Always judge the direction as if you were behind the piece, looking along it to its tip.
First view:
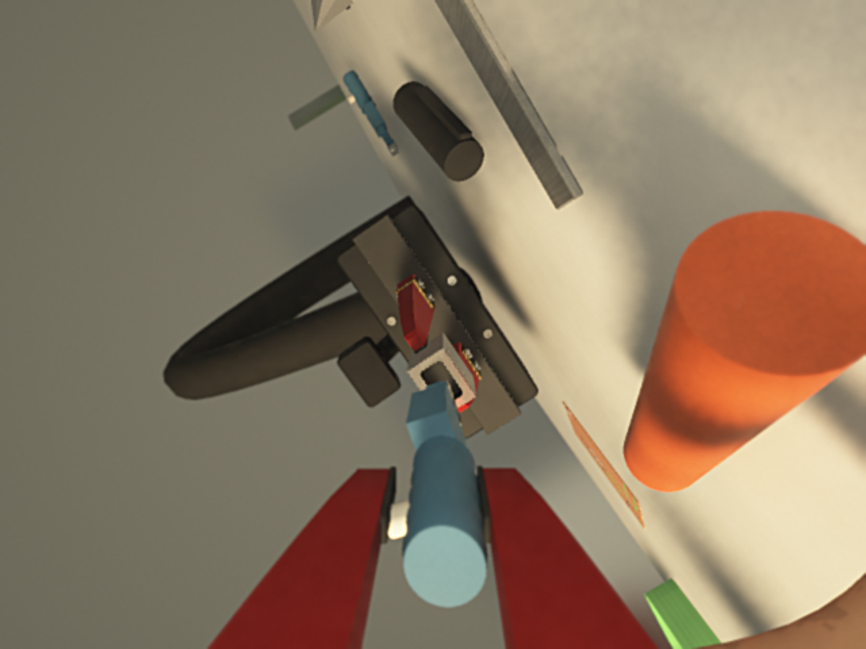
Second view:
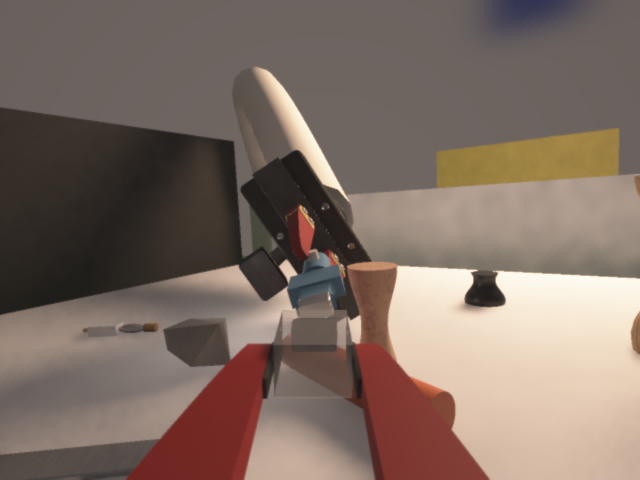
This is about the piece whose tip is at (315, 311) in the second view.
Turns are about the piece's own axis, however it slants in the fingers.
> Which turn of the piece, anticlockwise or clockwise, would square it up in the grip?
Clockwise
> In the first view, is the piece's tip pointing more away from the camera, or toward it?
Away
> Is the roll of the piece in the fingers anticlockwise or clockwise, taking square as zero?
Anticlockwise
